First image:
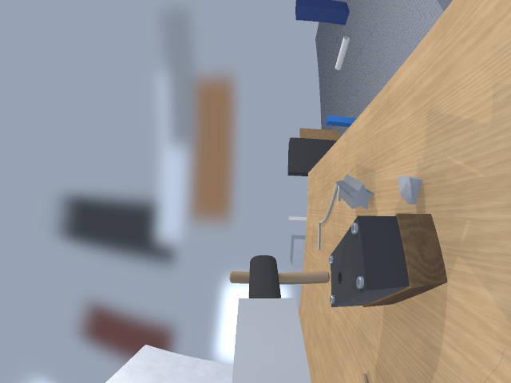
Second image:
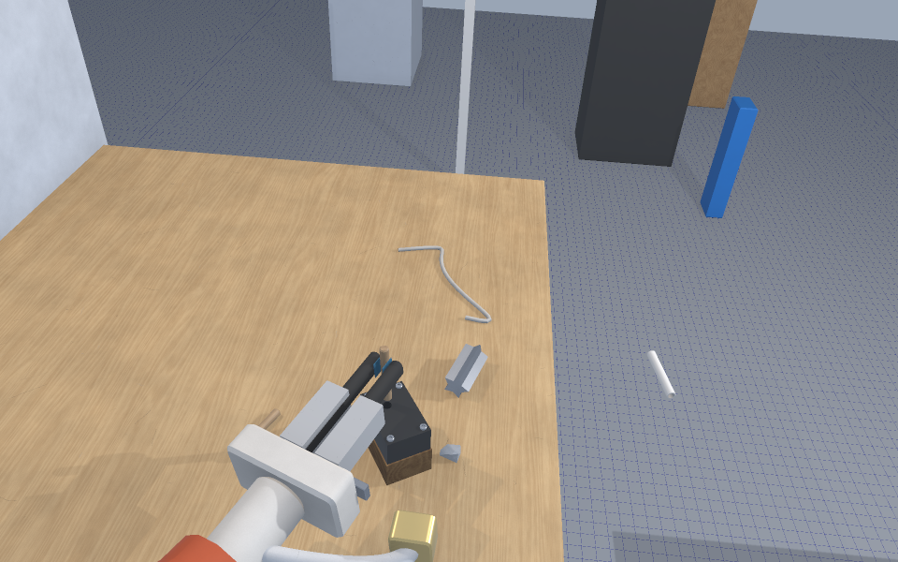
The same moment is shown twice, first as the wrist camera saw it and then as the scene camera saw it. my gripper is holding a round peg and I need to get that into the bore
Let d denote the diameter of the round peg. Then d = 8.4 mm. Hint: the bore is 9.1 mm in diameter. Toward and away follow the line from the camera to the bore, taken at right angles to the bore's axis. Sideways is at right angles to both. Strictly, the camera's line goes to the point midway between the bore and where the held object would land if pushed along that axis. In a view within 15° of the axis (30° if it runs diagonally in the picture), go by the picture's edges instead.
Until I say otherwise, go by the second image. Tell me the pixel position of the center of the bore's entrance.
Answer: (386, 405)
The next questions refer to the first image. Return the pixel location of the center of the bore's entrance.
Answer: (339, 278)
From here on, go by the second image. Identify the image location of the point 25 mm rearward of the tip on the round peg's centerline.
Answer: (386, 380)
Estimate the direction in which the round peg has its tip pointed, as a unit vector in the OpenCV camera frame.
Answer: [-0.01, 0.75, 0.66]
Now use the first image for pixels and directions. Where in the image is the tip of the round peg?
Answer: (328, 277)
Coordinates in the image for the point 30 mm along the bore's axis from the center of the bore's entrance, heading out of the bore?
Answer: (297, 277)
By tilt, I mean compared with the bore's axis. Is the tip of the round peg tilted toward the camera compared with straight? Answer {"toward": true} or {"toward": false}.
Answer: {"toward": false}
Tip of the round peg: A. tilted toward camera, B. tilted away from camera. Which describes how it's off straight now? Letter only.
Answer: B
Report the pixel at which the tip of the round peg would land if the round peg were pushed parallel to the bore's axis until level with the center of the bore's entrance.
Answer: (339, 276)
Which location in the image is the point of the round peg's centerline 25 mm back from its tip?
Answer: (293, 278)
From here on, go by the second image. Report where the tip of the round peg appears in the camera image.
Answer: (387, 398)
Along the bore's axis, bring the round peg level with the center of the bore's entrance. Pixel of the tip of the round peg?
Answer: (387, 404)
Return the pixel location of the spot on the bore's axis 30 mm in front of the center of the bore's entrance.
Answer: (386, 382)
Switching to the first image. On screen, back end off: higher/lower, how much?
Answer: Lower, 2.6°
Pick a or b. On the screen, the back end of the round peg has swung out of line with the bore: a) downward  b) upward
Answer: a
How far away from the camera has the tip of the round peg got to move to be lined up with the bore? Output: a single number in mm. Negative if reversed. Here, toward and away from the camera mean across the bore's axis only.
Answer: -1.4
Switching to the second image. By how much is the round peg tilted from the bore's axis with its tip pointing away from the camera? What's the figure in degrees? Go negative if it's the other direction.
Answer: 3.5
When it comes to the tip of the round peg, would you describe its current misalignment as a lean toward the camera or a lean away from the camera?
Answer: Away
